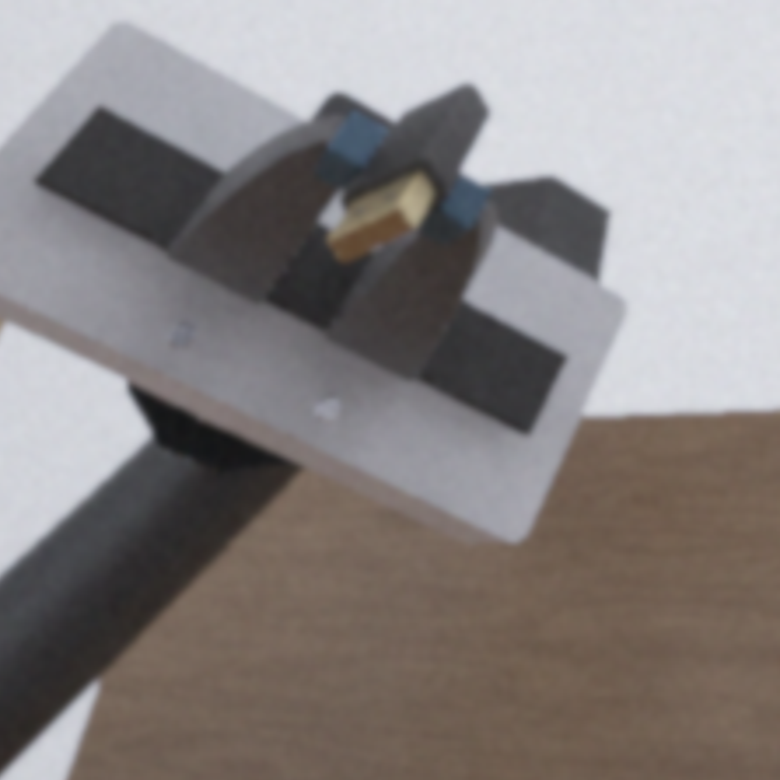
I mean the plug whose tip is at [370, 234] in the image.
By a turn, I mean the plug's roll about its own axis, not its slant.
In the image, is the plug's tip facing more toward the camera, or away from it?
Toward
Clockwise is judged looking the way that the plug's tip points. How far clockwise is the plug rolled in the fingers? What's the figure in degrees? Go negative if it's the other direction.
-29.5
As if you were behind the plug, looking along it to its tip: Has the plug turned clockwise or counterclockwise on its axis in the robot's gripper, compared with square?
Counterclockwise
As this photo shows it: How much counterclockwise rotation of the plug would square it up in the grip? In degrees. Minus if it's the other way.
29.5
